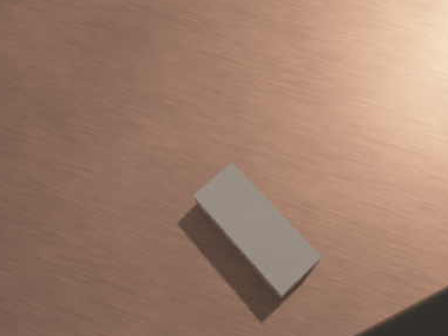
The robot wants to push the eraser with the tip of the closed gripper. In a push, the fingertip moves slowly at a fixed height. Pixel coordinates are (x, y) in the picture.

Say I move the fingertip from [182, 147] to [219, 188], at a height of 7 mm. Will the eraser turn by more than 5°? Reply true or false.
false
